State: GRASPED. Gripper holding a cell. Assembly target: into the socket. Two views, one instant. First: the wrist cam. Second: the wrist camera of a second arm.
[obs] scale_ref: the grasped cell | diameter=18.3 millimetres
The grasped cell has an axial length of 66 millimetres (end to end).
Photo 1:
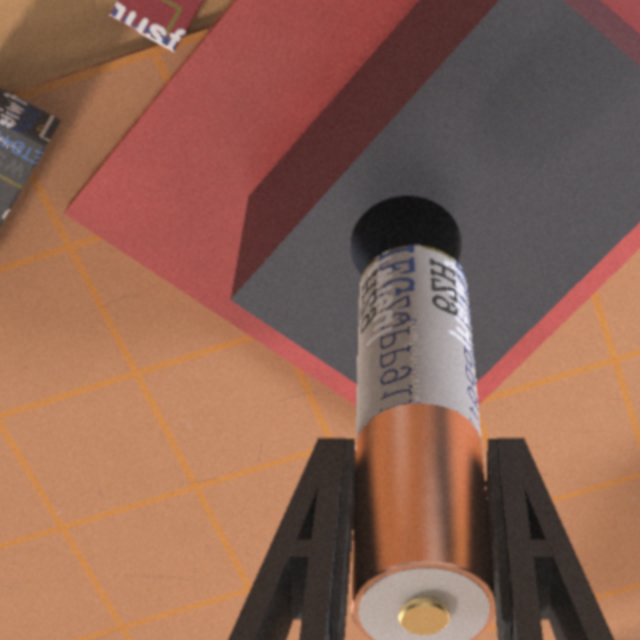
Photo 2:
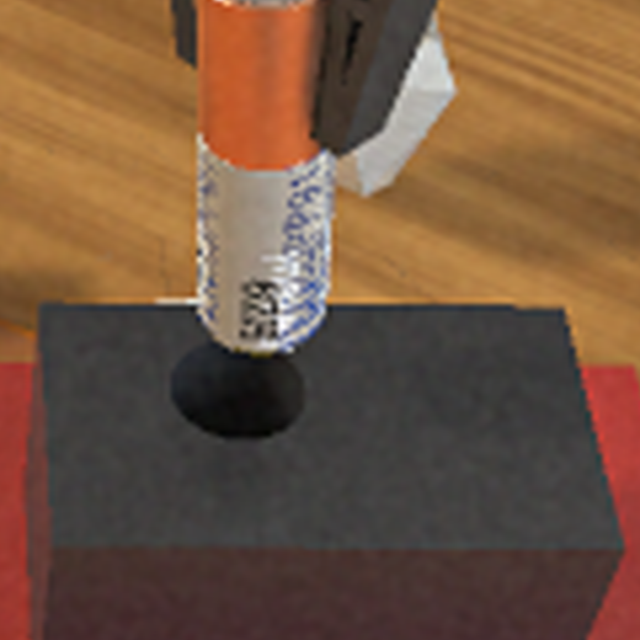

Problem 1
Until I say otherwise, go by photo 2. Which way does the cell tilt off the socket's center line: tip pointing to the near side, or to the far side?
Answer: Far side

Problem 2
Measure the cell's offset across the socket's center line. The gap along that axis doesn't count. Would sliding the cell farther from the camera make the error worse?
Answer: Yes

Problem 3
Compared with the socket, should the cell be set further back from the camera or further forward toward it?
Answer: Further forward

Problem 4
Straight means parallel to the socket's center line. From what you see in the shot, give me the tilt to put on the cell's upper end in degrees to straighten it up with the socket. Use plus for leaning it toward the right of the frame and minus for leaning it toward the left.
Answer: 6°

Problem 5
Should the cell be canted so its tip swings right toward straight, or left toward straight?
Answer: Left

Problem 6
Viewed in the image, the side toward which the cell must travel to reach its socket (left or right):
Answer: Left
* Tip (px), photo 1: (413, 287)
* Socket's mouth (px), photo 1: (406, 245)
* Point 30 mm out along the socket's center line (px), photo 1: (414, 334)
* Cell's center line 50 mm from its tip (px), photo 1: (421, 517)
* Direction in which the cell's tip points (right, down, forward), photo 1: [-0.03, -0.55, 0.84]
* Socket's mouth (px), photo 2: (238, 389)
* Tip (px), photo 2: (261, 306)
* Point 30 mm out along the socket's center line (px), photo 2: (265, 244)
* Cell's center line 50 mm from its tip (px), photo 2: (269, 48)
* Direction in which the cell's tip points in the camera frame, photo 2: [0.12, 0.55, 0.83]
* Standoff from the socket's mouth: 0.0172 m
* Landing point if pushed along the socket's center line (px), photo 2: (246, 387)
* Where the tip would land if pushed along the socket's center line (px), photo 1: (408, 239)

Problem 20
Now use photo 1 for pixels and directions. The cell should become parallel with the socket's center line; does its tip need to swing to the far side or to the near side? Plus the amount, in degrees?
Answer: Far side, 8°

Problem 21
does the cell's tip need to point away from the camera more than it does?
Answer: yes
